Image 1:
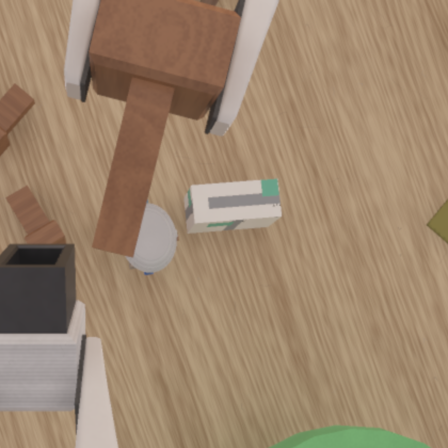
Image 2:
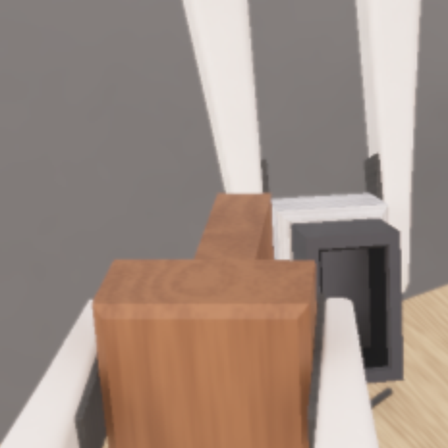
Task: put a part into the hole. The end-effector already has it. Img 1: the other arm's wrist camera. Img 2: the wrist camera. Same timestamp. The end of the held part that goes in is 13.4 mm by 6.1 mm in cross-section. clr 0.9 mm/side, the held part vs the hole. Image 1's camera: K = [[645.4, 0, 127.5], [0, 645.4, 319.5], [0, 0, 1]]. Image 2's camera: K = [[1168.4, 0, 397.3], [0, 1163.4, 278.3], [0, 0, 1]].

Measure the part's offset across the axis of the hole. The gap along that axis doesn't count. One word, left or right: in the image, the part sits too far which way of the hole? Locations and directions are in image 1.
right
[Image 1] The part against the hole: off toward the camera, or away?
toward the camera
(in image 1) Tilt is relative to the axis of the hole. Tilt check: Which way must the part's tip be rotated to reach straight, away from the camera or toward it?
The tip must be rotated 11.2° away from the camera.
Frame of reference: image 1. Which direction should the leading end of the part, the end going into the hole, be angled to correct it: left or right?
right
